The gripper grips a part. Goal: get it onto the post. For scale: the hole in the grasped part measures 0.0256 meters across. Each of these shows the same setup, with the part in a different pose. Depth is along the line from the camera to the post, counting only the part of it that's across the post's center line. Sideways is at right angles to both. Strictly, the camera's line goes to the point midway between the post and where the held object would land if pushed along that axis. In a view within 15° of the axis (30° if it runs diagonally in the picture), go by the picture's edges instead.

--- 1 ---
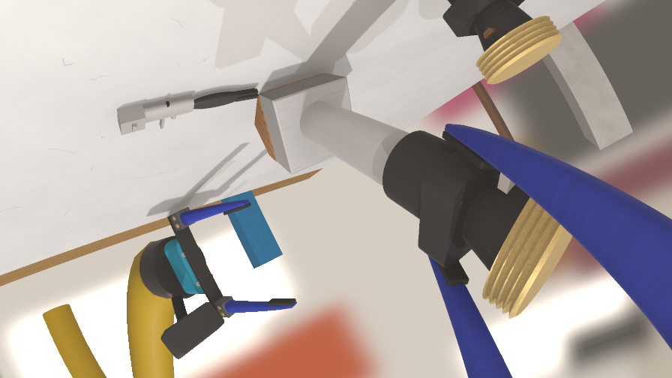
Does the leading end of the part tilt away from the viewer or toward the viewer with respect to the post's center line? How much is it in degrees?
toward, 4 degrees
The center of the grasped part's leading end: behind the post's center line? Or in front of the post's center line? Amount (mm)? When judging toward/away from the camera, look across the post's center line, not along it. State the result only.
behind, 0.2 mm
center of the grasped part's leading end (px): x=410, y=166
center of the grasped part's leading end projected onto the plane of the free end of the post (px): x=396, y=159

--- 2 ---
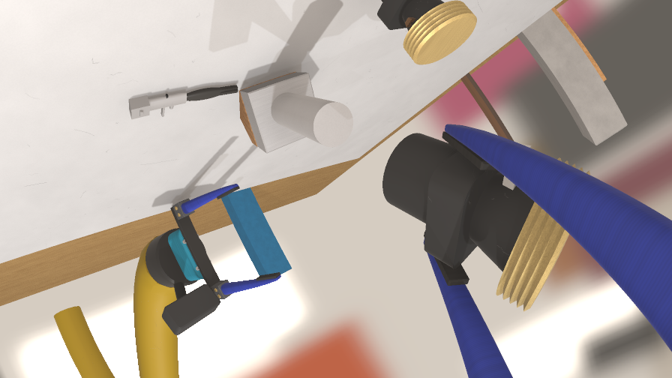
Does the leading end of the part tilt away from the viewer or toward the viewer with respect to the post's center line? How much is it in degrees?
toward, 10 degrees
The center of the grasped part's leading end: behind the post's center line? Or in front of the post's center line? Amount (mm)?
behind, 2.7 mm
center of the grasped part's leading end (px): x=408, y=169
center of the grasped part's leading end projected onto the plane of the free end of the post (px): x=333, y=137

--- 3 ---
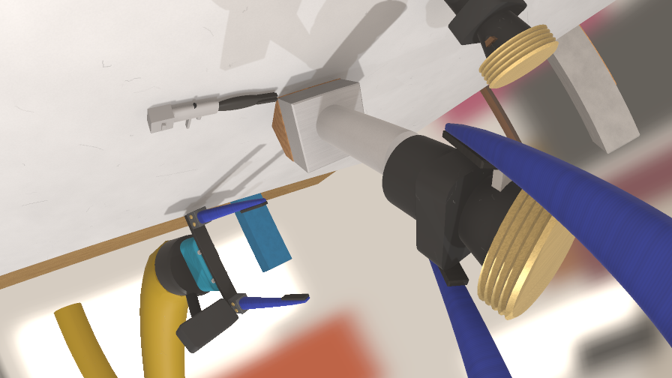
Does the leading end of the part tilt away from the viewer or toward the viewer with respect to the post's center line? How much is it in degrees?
toward, 1 degree
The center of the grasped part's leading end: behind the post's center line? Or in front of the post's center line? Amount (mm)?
in front, 9.3 mm
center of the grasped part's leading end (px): x=411, y=171
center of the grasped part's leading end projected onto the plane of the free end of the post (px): x=387, y=158

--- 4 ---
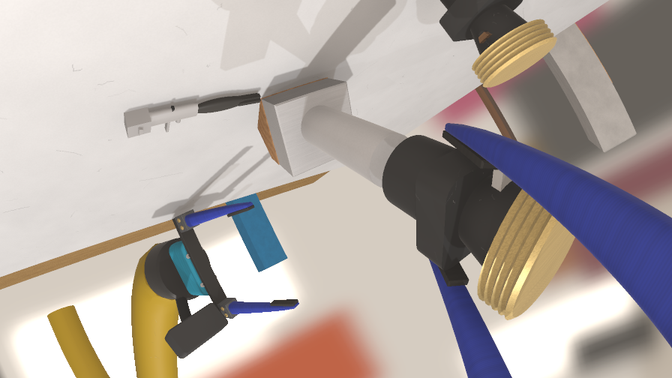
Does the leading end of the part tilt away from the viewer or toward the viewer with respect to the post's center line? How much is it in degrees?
0 degrees
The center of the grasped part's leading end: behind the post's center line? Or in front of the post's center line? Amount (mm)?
0.0 mm
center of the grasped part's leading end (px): x=411, y=171
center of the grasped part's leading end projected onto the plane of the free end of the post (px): x=392, y=161

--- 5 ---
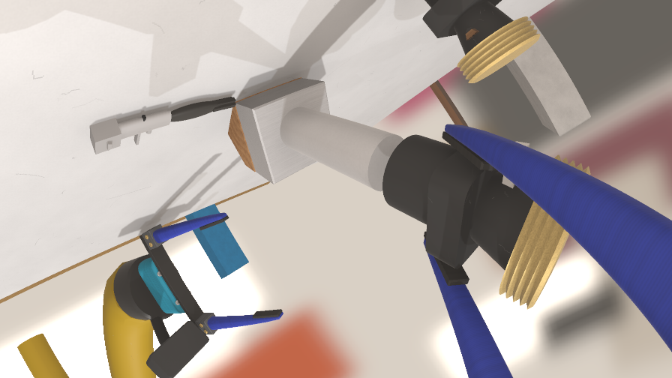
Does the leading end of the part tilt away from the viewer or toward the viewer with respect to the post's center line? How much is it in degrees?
0 degrees
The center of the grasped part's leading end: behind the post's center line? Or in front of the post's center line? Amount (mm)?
behind, 0.1 mm
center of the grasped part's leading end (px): x=407, y=171
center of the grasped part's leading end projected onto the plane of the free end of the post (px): x=388, y=163

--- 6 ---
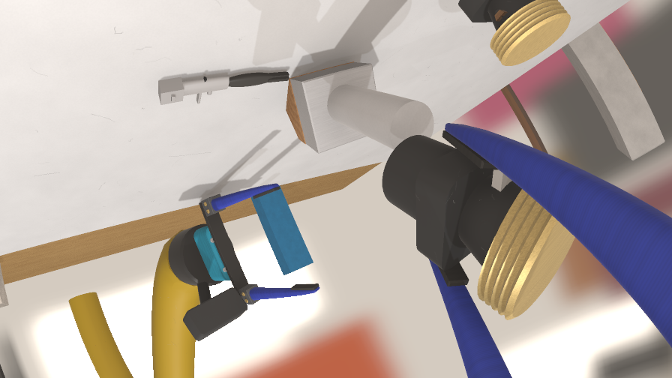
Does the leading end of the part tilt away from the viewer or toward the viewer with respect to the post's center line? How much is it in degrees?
toward, 6 degrees
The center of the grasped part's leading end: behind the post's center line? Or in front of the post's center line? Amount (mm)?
in front, 3.7 mm
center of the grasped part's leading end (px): x=411, y=171
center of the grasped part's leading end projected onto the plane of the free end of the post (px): x=391, y=160

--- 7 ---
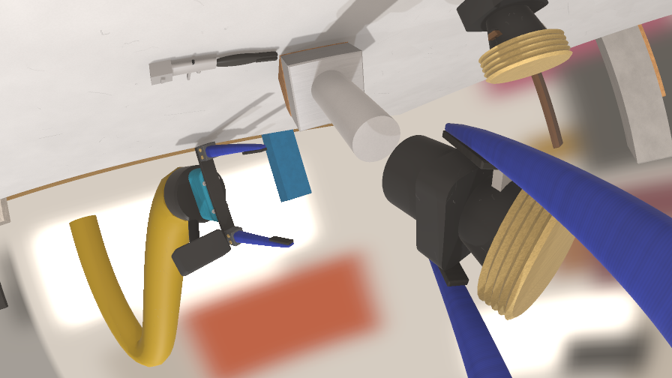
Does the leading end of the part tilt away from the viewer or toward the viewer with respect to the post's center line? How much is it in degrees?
away, 2 degrees
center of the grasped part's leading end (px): x=411, y=171
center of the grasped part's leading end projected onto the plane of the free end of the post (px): x=381, y=138

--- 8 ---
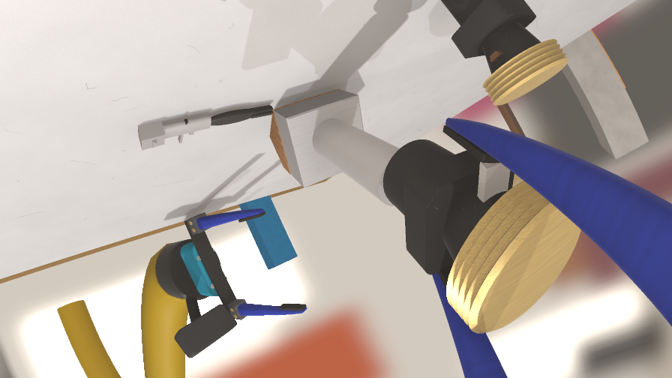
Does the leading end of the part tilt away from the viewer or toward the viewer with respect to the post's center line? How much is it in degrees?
away, 6 degrees
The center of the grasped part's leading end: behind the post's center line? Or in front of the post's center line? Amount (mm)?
in front, 3.3 mm
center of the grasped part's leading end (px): x=415, y=174
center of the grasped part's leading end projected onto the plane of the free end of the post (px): x=402, y=167
